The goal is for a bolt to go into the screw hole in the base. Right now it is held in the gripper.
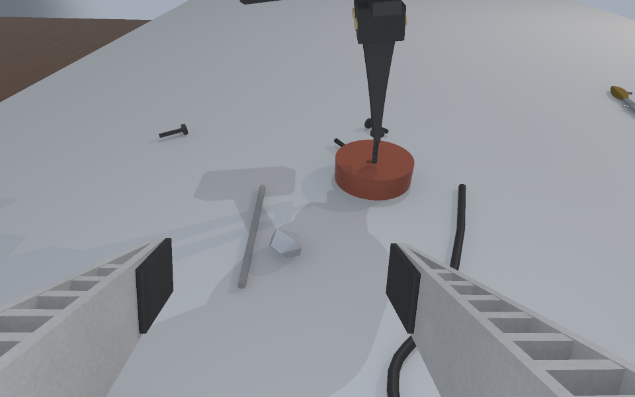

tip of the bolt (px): (374, 162)
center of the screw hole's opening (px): (369, 161)
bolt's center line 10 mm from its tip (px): (375, 149)
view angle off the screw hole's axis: 59°
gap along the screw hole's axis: 2.7 mm
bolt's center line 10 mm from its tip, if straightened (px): (375, 150)
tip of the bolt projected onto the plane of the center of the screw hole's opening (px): (373, 166)
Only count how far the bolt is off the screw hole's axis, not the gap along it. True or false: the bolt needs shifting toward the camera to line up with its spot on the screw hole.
False
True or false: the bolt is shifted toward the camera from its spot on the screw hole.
True
